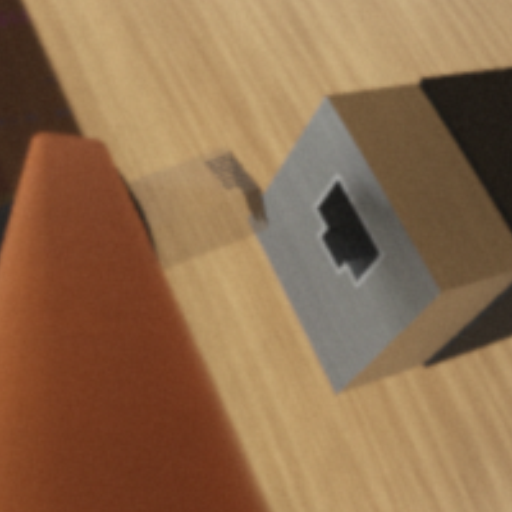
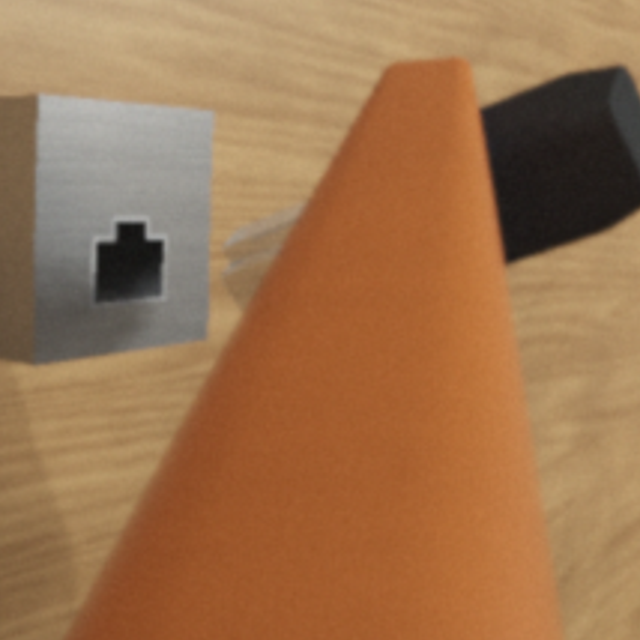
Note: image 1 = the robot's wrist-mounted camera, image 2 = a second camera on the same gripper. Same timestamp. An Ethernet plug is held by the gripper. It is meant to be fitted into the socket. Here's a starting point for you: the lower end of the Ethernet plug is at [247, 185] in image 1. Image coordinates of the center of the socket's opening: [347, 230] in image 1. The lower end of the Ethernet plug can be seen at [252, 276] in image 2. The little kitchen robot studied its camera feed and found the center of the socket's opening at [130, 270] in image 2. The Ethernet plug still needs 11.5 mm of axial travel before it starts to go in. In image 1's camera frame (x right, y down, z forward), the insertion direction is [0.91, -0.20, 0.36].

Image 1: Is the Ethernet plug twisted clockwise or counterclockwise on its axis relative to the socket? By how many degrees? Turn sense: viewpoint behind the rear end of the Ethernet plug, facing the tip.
counterclockwise, 28°
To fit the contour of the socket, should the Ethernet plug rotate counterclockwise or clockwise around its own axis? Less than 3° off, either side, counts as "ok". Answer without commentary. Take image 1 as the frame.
clockwise
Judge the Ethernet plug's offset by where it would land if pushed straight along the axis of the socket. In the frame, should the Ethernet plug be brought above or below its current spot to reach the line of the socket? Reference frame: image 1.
Below
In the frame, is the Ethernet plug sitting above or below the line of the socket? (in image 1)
Above
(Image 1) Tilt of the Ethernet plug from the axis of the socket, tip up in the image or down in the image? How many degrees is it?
up, 9°
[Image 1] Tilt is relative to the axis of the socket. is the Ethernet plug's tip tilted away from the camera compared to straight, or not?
no
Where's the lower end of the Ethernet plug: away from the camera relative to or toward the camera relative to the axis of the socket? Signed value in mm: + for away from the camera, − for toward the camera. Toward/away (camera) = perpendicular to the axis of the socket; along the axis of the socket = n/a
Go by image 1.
4.0
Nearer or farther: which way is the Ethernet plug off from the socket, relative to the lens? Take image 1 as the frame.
Farther
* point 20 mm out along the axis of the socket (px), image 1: [221, 260]
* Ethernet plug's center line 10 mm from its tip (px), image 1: [177, 213]
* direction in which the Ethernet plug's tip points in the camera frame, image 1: [0.93, -0.36, 0.04]
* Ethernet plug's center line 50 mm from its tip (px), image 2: [633, 132]
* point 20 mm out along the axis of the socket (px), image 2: [263, 282]
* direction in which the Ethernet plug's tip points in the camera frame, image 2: [-0.85, 0.31, 0.42]
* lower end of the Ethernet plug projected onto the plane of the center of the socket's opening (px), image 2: [180, 269]
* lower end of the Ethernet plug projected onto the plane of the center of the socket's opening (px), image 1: [317, 172]
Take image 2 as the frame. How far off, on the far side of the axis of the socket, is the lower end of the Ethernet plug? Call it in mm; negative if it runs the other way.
9.3
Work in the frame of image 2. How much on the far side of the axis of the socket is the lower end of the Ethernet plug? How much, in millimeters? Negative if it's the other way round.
9.3
